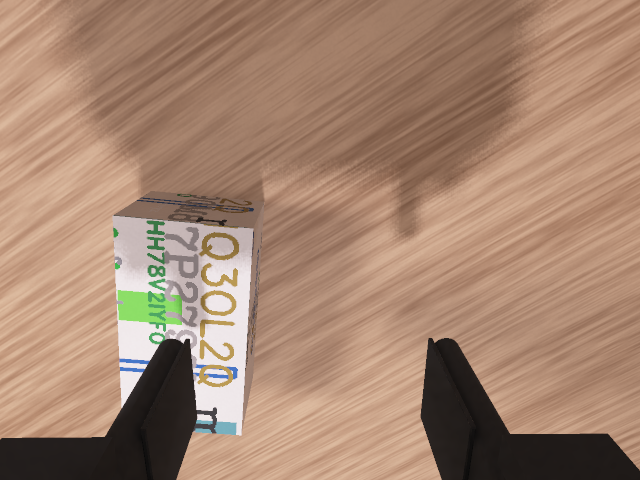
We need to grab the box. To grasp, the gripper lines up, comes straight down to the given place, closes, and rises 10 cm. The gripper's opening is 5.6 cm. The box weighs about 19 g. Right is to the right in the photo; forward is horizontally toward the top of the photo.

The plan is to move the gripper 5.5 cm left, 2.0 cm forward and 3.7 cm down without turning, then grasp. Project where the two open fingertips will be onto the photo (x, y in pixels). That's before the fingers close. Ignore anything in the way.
(38, 250) and (222, 251)

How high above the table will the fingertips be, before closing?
1.5 cm

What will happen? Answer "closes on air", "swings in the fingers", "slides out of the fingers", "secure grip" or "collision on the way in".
collision on the way in
